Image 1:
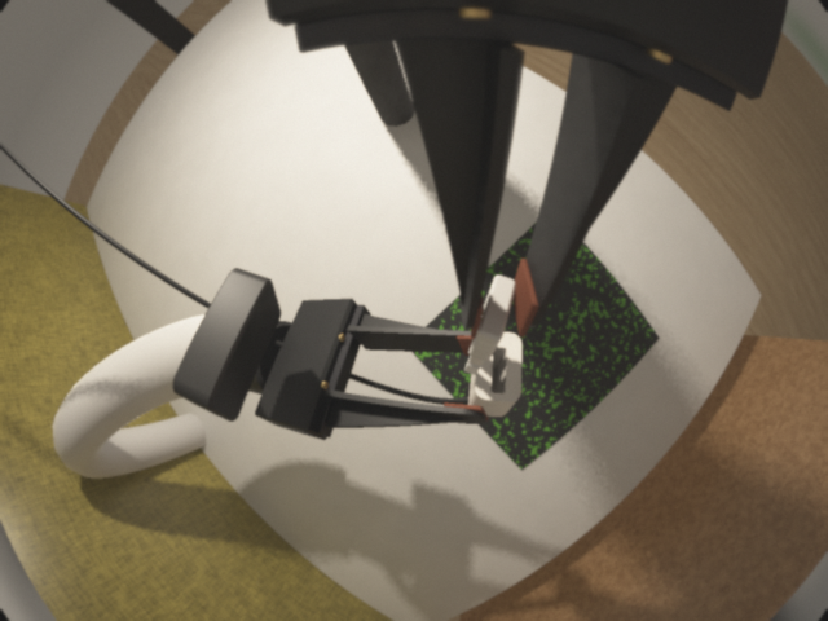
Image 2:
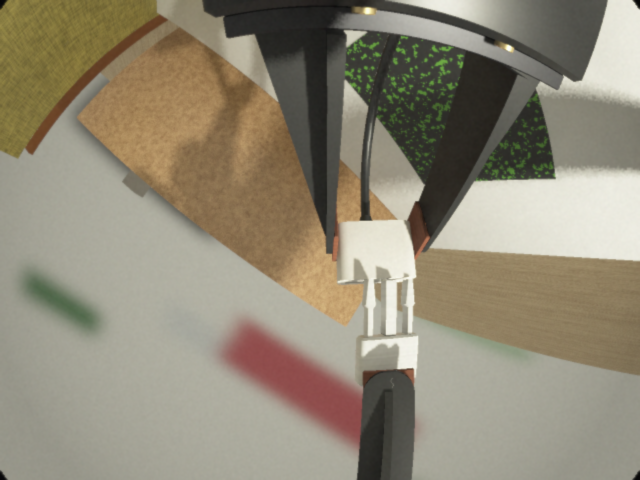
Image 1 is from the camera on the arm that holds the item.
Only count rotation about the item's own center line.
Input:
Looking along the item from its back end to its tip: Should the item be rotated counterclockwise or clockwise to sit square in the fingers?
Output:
counterclockwise
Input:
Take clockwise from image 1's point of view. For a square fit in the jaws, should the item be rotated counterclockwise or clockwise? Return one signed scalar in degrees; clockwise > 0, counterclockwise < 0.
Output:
-21
